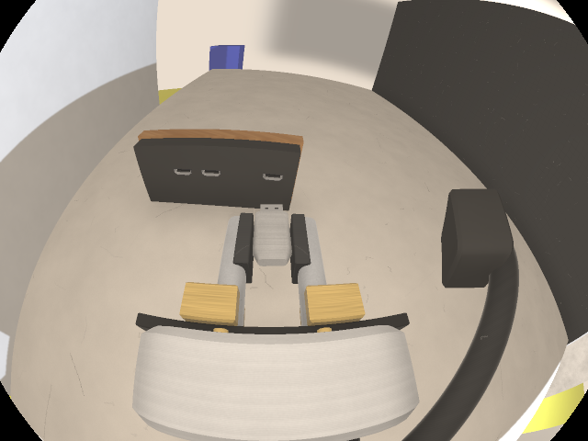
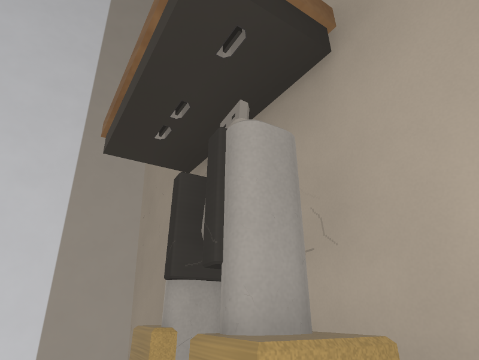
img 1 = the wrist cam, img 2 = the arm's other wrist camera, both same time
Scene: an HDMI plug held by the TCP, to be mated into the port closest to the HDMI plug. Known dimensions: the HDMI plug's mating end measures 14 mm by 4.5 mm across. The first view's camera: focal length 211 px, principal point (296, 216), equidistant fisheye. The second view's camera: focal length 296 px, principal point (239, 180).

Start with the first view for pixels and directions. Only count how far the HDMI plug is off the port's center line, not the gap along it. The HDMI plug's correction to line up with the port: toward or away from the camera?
Toward
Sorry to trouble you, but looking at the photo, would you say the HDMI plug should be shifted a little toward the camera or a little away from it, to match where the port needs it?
toward
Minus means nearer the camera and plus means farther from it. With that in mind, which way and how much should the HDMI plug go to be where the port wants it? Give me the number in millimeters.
-0.8 mm
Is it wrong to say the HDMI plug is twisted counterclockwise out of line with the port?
No
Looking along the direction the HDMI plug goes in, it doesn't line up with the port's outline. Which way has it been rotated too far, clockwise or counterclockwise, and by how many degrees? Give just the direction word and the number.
counterclockwise 4.2
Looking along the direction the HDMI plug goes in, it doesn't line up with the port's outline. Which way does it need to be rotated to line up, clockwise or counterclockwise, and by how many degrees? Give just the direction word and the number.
clockwise 4.2
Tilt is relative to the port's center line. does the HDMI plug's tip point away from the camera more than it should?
yes
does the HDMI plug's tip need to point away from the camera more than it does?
no
